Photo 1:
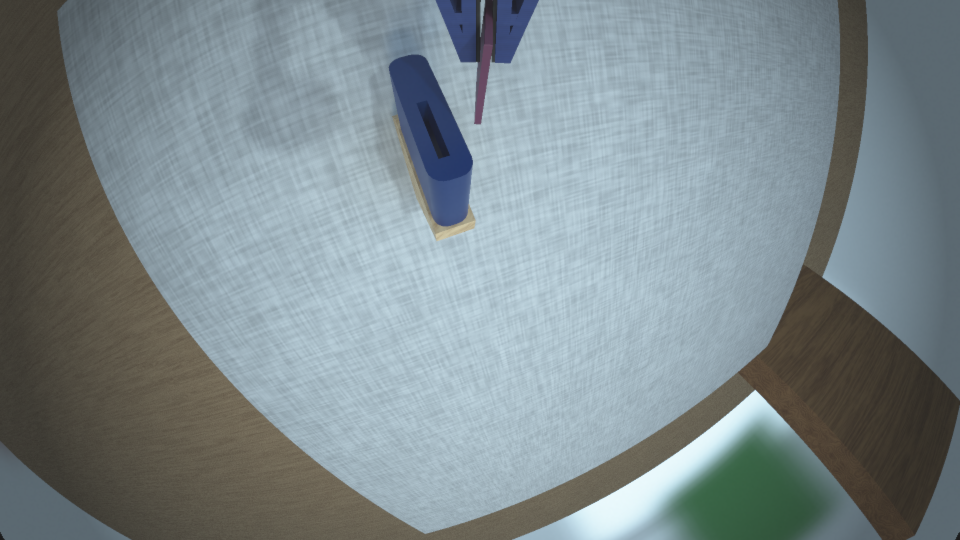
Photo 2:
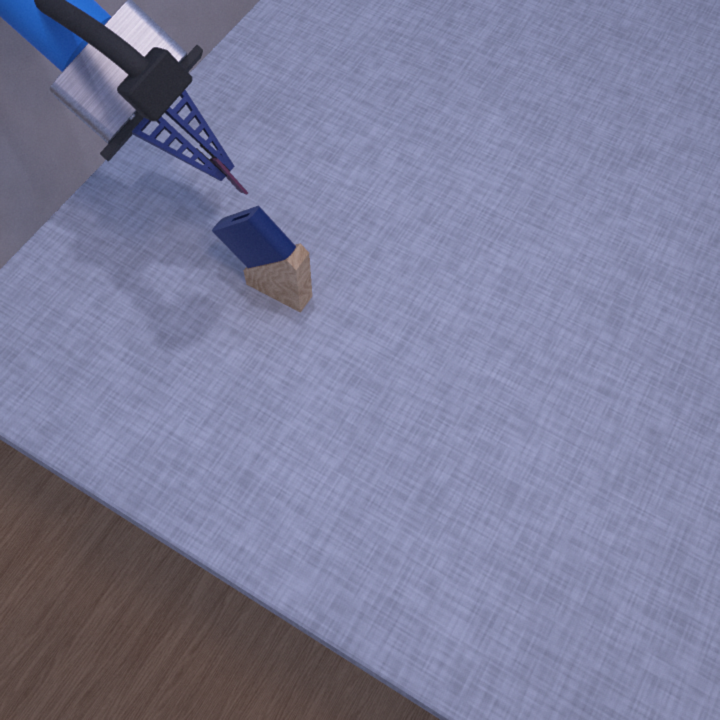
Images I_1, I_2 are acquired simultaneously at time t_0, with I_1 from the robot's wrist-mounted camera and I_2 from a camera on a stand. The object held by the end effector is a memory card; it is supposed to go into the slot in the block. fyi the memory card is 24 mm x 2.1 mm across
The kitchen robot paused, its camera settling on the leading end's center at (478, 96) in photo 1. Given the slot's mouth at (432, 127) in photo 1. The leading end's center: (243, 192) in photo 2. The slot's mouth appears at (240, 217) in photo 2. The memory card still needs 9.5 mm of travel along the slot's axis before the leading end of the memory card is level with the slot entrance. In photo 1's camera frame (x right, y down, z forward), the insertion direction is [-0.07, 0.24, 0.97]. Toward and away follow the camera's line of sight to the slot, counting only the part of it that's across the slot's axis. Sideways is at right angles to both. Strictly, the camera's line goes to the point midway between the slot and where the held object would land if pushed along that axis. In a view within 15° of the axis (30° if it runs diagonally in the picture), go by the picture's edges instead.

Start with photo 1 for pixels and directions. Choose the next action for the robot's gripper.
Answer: Turn the memory card 23 degrees counterclockwise, as seen from its tail end. Shift the memory card 15.2 mm left and 5.9 mm towards the camera. Then push it straight in.
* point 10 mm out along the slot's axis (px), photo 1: (430, 109)
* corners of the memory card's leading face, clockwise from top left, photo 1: (476, 72), (482, 72), (480, 125), (474, 124)
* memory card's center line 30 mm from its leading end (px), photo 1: (488, 24)
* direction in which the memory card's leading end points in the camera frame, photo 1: [-0.08, 0.25, 0.96]
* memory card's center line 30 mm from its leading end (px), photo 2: (215, 161)
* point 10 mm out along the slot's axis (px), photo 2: (230, 207)
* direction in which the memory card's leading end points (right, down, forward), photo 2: [0.61, 0.66, 0.44]
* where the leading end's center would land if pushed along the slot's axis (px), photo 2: (252, 202)
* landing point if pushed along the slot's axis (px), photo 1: (476, 114)
